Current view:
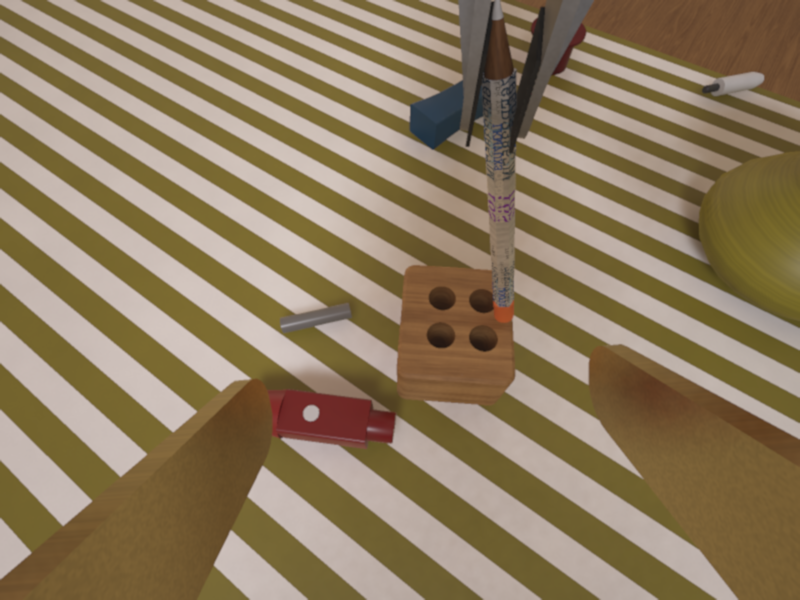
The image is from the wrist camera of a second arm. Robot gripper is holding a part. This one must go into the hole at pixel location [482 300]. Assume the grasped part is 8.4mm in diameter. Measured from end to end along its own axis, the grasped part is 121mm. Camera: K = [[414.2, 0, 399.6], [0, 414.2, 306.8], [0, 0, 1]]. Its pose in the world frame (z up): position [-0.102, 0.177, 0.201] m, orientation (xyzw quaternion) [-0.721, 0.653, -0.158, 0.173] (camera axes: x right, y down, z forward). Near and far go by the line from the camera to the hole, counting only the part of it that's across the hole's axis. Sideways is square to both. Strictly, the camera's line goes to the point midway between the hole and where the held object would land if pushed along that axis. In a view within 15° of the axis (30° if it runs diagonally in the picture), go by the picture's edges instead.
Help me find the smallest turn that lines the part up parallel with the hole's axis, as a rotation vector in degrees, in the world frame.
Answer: [13, -8, 0]
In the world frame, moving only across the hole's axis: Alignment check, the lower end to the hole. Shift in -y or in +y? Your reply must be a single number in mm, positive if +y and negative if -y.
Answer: 9.2
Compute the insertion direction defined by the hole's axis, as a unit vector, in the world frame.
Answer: [0.00, 0.00, -1.00]
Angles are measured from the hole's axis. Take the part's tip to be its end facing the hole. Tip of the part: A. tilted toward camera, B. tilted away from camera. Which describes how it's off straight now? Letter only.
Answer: A
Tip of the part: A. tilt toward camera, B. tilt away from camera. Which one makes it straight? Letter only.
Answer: B
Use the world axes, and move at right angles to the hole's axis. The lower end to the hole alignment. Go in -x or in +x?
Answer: +x
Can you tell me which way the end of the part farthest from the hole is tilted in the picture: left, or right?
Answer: Left
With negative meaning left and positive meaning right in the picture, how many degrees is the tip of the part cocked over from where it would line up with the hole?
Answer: 15°
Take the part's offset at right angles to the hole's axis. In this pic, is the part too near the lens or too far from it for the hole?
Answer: Too near
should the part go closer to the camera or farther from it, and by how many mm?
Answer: farther from the camera, 3.4 mm
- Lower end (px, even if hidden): (503, 316)
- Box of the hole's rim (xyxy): [469, 288, 496, 313]
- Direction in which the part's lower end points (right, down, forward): [0.21, 0.58, 0.79]
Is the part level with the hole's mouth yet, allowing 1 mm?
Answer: Yes
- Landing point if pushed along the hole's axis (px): (503, 317)
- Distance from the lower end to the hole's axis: 11.7 mm
